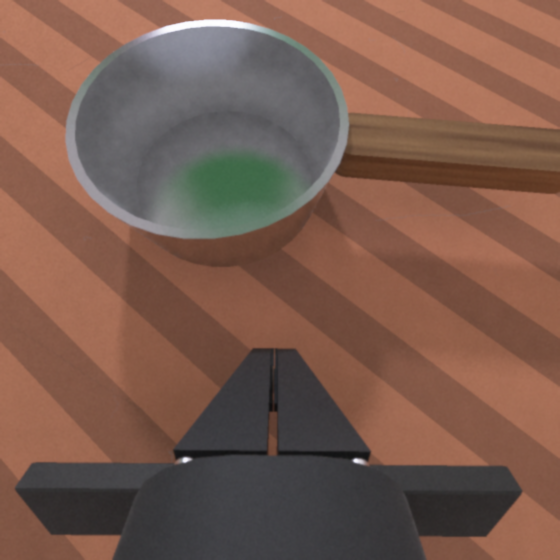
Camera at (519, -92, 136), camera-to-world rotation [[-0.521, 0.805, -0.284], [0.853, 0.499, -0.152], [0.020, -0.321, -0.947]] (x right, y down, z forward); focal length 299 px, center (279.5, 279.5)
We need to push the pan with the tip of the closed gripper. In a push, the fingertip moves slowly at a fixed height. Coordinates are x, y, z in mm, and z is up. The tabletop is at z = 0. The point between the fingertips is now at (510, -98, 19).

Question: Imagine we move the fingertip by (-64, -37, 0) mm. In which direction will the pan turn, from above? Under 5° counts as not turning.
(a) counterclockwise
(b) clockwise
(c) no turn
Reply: a

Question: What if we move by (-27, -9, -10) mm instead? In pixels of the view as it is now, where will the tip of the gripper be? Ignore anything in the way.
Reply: (287, 290)

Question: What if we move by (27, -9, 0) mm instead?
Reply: (214, 403)

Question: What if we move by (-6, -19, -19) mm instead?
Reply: (245, 323)

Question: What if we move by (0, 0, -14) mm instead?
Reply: (274, 354)
